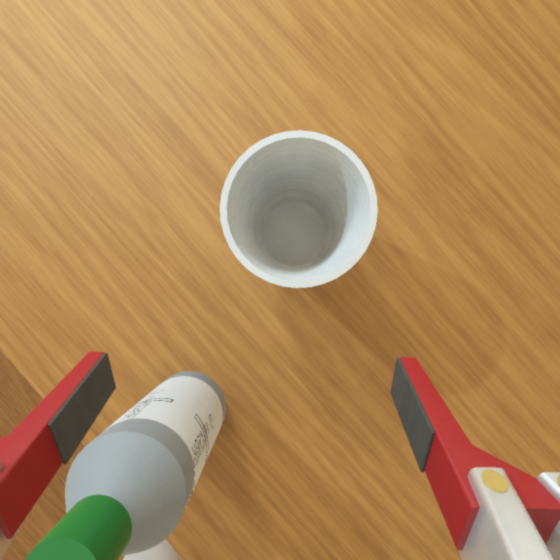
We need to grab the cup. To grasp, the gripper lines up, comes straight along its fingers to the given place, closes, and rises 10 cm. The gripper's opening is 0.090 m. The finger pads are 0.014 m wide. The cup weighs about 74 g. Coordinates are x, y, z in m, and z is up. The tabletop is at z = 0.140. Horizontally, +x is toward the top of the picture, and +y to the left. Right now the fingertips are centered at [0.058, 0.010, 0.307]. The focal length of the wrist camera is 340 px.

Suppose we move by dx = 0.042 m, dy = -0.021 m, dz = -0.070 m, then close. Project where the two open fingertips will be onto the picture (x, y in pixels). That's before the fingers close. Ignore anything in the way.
[218, 255] and [389, 257]

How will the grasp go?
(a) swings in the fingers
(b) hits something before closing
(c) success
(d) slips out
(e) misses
d
